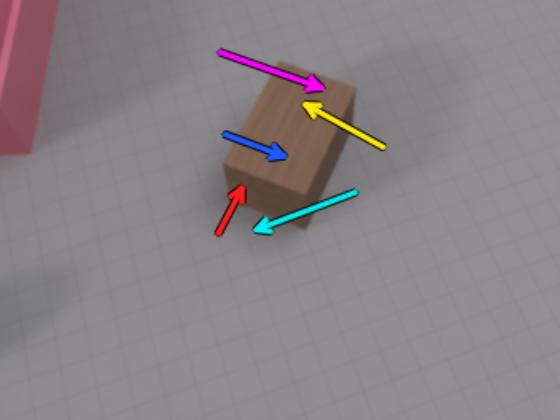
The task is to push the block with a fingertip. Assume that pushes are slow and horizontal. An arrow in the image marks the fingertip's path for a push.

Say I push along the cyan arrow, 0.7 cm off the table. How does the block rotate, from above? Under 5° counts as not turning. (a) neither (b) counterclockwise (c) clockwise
c
